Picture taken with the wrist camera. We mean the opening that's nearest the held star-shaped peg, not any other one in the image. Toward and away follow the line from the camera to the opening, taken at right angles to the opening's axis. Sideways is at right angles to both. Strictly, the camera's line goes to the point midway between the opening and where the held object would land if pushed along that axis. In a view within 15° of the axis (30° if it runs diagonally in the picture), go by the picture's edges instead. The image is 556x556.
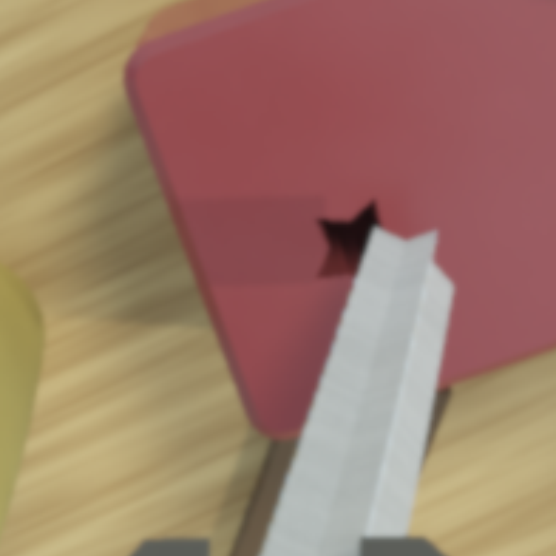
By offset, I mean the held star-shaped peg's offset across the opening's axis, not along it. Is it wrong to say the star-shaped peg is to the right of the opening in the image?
No
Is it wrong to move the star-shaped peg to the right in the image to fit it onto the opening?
Yes
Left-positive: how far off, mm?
-3.8 mm
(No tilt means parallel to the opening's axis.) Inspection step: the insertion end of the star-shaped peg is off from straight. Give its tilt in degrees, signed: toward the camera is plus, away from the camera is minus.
3°
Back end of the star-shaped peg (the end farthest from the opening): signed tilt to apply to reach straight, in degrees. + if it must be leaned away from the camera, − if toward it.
-3°
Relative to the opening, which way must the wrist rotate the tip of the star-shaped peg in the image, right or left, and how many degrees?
Left, 14 degrees
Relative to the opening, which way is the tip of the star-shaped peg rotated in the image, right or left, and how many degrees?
Right, 14 degrees
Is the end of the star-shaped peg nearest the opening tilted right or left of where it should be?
right
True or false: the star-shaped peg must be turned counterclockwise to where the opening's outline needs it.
True
